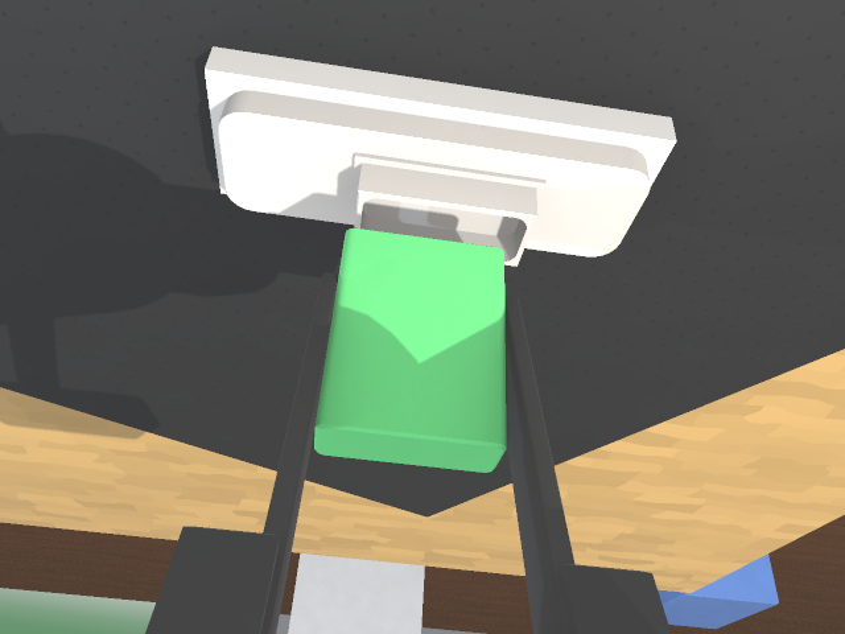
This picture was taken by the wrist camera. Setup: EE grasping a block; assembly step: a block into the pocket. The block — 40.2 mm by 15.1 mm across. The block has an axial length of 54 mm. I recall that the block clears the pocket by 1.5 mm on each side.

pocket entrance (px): (442, 231)
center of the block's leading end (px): (422, 255)
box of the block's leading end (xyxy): [345, 227, 503, 281]
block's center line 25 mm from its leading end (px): (416, 336)
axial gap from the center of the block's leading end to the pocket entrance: 9.5 mm
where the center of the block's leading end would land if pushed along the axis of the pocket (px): (424, 227)
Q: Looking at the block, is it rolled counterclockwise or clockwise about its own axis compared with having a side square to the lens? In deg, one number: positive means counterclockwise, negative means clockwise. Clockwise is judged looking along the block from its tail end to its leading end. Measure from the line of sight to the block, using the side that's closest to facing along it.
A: -5.3
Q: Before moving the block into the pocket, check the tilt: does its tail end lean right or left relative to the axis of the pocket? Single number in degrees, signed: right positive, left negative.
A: 0.0
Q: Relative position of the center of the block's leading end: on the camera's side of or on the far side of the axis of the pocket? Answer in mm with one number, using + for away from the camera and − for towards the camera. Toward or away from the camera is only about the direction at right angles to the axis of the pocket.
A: -1.2
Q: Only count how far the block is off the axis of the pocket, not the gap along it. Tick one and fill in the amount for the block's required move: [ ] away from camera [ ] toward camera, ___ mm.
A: Away from camera, 1.2 mm
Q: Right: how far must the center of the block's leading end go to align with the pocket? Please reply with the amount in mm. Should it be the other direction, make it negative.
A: 4.6
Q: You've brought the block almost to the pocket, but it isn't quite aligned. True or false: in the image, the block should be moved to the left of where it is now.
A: False
